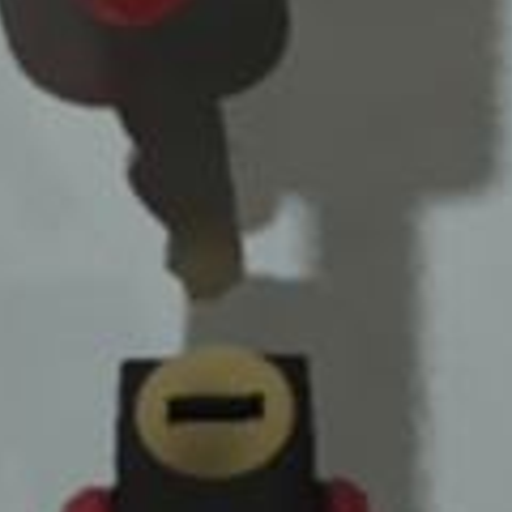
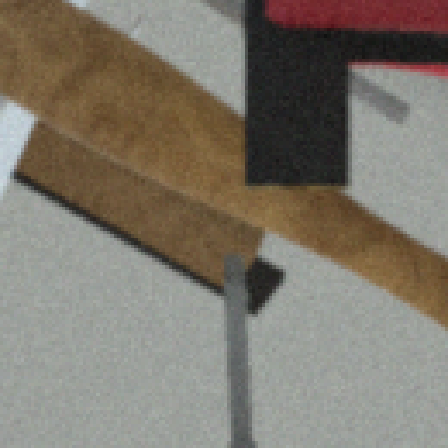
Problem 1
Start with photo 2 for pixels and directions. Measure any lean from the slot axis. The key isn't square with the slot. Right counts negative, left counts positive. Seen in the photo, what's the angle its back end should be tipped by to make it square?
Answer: 2.2°
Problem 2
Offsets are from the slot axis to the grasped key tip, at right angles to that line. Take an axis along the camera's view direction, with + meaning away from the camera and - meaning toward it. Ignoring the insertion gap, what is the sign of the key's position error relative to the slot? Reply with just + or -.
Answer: +
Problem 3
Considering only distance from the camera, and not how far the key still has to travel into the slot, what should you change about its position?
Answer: Move it closer to the camera
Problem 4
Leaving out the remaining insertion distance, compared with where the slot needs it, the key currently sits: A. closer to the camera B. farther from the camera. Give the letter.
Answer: B
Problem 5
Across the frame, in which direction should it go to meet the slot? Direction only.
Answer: right
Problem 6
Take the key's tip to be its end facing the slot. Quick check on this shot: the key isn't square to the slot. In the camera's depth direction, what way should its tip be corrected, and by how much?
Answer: Away from the camera, 6.0°
